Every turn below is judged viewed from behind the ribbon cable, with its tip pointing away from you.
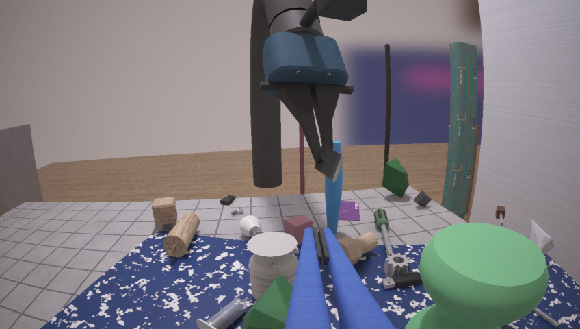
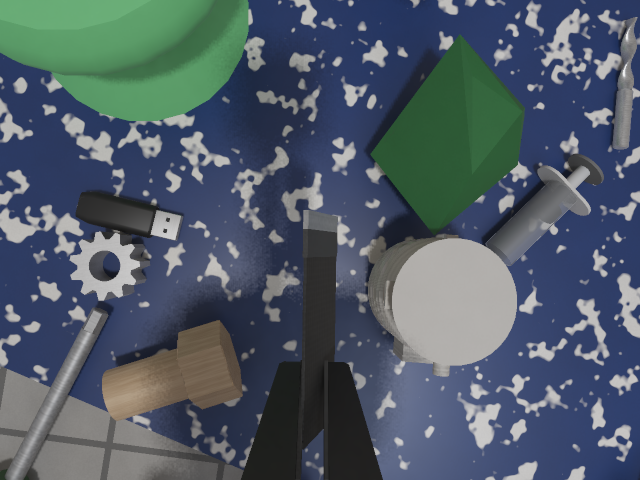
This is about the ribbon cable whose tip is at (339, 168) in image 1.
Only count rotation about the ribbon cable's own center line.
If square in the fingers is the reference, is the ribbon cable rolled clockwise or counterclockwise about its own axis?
Counterclockwise
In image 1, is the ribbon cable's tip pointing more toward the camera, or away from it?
Toward
